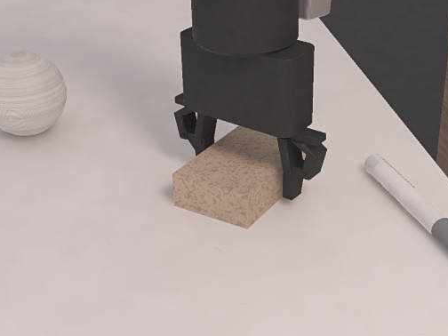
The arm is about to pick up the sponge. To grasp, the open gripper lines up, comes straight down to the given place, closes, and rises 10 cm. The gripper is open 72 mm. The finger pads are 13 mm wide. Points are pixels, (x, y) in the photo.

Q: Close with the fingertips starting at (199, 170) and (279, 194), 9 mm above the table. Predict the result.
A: It's held firmly, and lifts cleanly.
